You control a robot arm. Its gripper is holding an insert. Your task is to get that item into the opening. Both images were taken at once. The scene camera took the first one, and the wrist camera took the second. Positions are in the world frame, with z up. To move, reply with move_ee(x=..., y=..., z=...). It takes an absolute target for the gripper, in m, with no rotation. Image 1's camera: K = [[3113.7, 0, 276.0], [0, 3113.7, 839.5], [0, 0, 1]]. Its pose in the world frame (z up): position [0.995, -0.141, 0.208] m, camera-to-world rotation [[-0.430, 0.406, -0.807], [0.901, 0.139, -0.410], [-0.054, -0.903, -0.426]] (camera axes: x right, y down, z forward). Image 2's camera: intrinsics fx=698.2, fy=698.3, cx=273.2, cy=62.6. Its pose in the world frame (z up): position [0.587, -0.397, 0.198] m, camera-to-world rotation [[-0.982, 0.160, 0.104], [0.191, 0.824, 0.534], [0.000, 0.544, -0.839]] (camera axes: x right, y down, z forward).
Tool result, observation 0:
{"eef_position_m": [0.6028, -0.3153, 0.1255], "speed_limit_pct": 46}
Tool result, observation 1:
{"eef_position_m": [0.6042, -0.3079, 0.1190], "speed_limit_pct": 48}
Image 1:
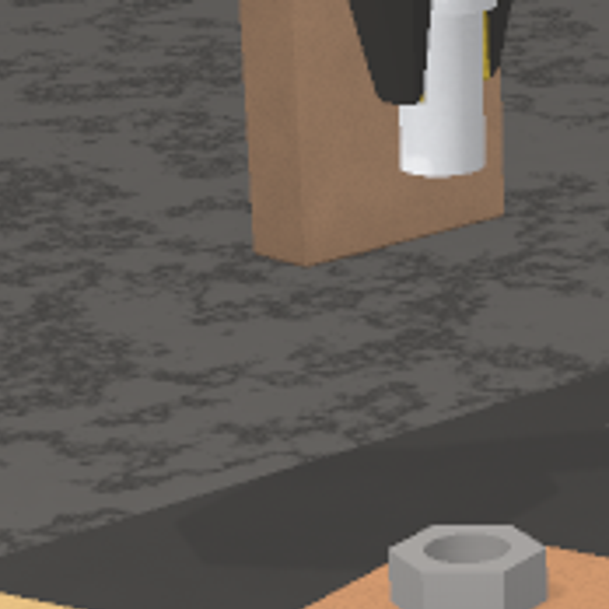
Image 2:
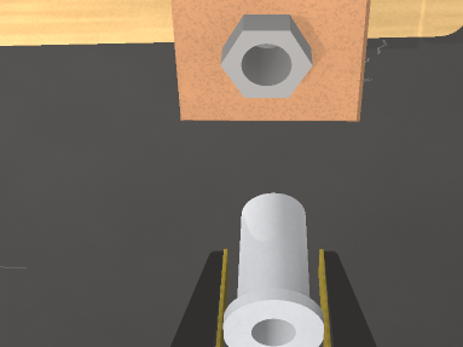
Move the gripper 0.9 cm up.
move_ee(x=0.6042, y=-0.3079, z=0.1280)
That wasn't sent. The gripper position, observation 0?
[0.6028, -0.3153, 0.1255]
